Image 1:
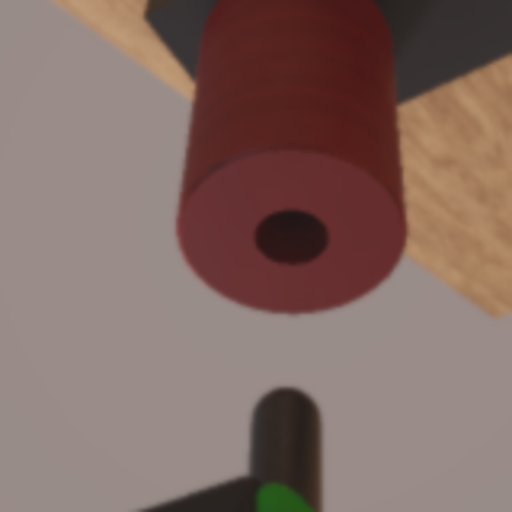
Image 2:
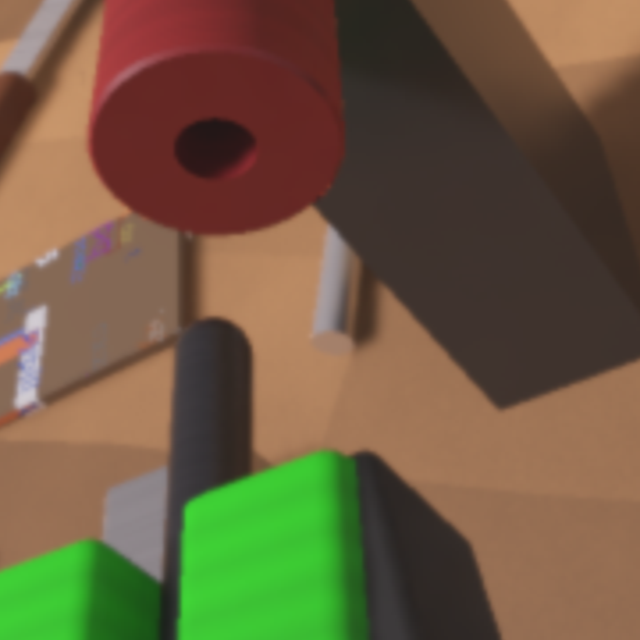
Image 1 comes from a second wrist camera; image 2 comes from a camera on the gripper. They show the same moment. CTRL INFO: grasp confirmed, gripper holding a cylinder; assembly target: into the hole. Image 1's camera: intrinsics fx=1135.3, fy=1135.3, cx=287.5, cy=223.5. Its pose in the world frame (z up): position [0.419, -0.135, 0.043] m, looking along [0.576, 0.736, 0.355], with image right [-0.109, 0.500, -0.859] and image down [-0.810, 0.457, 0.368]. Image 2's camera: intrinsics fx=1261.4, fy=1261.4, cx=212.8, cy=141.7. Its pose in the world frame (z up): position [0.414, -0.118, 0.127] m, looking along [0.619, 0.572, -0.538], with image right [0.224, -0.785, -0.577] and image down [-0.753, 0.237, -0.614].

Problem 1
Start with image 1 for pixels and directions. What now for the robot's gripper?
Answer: It's lined up and straight, so guide it straight in.
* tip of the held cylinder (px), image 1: (287, 395)
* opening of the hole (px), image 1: (291, 237)
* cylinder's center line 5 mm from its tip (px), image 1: (285, 452)
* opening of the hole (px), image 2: (215, 149)
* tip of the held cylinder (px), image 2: (214, 326)
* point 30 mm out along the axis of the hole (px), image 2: (205, 511)
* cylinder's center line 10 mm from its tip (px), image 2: (211, 461)
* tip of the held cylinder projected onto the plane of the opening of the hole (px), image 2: (218, 149)
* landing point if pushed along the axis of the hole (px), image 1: (291, 235)
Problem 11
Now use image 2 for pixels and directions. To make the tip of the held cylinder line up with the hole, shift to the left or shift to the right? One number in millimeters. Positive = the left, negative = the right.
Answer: 0.2
